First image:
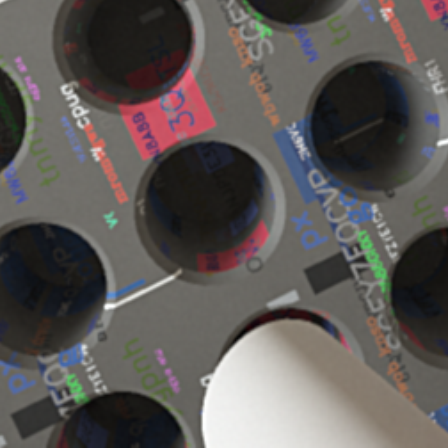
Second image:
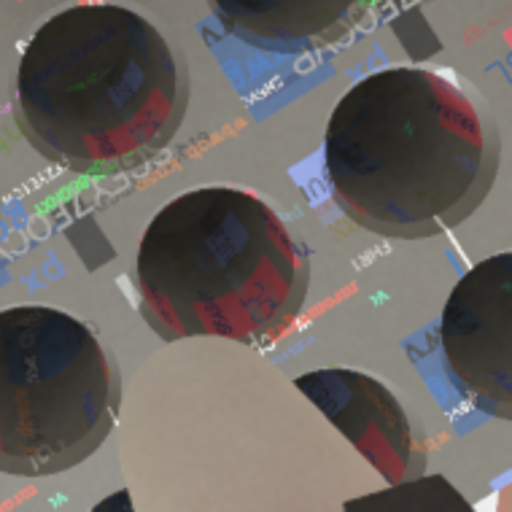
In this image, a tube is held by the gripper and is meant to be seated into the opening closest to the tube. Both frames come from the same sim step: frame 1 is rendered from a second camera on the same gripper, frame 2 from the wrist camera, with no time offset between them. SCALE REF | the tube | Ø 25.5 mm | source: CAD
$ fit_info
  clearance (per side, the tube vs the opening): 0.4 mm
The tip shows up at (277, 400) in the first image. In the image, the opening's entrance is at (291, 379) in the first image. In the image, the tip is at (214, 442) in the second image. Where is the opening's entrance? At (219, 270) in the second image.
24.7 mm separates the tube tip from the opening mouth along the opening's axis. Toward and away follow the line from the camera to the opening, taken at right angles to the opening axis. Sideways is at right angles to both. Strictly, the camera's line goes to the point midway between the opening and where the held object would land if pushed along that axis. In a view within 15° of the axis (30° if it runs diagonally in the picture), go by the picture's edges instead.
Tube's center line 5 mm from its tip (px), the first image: (292, 419)
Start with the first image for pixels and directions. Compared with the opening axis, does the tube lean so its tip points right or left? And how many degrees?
Left, 18°
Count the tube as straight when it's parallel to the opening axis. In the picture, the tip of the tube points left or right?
left
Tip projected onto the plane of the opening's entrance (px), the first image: (256, 323)
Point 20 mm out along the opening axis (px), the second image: (274, 356)
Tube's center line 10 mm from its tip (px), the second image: (238, 483)
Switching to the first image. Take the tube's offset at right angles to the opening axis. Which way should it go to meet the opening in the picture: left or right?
Right
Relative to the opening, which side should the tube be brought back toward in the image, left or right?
Right
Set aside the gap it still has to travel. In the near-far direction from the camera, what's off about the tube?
It's too near the camera.
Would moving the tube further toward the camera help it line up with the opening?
No
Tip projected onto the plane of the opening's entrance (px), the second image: (159, 318)
